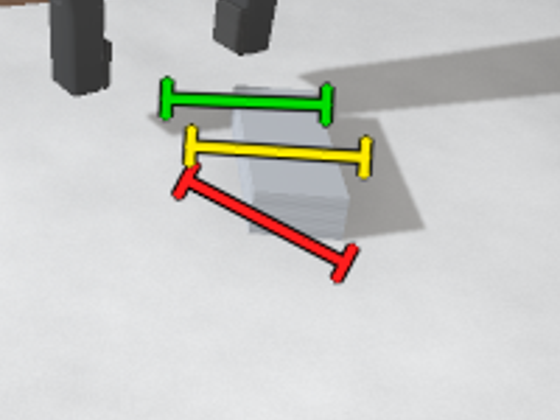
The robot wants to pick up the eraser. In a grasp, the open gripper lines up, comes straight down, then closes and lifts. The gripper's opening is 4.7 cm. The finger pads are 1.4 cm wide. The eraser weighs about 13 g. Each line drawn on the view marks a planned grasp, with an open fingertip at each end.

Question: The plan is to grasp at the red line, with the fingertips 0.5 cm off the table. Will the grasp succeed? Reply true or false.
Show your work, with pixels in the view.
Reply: Open fingertips: (186, 179) and (344, 263)
Way in: clear.
The fingers overlap it by 0.7 cm from their tips.
They meet a corner or a slope.
That's too steep for friction to hold.
Answer: false
